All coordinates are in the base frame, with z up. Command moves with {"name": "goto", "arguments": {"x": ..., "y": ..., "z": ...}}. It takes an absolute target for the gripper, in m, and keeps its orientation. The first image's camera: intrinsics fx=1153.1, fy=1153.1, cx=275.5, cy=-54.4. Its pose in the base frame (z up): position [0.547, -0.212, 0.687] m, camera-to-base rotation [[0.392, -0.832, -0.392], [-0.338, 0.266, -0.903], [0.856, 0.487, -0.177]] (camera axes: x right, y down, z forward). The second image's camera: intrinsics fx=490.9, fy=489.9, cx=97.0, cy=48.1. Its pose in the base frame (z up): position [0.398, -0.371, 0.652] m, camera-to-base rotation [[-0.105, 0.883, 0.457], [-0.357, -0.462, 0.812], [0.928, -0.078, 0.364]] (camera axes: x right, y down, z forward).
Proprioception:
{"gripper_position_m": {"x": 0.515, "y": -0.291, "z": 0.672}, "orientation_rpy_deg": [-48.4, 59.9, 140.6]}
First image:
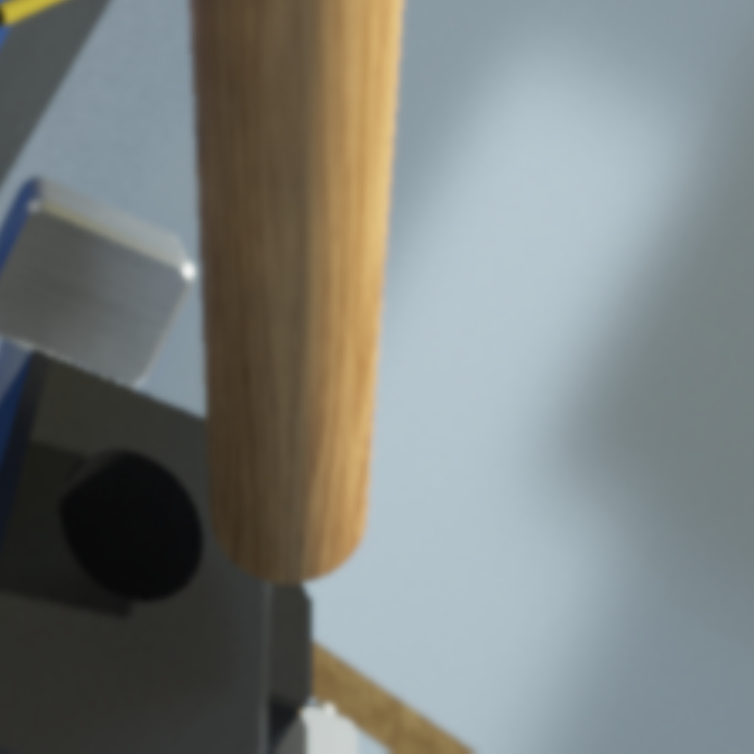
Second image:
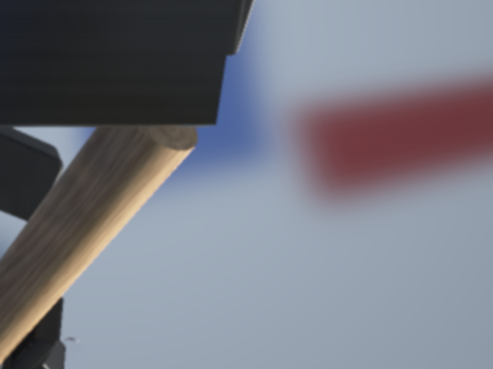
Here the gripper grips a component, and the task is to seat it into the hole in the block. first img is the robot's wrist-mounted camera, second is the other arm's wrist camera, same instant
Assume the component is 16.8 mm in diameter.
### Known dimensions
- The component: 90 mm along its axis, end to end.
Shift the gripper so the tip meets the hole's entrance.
{"name": "goto", "arguments": {"x": 0.506, "y": -0.286, "z": 0.659}}
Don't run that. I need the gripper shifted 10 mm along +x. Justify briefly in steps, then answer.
Now at {"x": 0.515, "y": -0.291, "z": 0.672}
Move by {"x": 0.010, "y": 0.000, "z": 0.000}
x: 0.515 + 0.010 = 0.525
y: -0.291 + 0.000 = -0.291
z: 0.672 + 0.000 = 0.672
Answer: {"name": "goto", "arguments": {"x": 0.525, "y": -0.291, "z": 0.672}}
